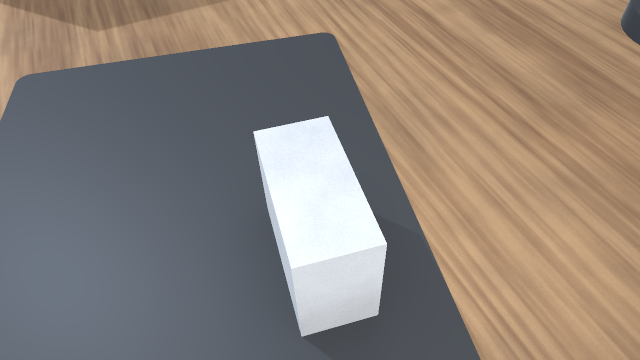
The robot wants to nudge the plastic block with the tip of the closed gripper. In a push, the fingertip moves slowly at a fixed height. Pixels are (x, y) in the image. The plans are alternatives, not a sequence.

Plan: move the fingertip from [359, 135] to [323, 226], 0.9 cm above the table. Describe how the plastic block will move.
It slides, and turns counterclockwise by about 25° (seen from above).

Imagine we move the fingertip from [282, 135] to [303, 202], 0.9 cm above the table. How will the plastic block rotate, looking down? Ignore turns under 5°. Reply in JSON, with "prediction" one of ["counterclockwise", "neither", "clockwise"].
{"prediction": "neither"}

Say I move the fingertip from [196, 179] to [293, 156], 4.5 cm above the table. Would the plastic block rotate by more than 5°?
Yes.

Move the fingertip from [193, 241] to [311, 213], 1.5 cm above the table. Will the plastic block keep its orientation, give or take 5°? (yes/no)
no

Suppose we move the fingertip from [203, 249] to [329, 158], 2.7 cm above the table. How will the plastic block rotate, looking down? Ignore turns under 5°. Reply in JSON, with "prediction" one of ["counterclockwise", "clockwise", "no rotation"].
{"prediction": "clockwise"}
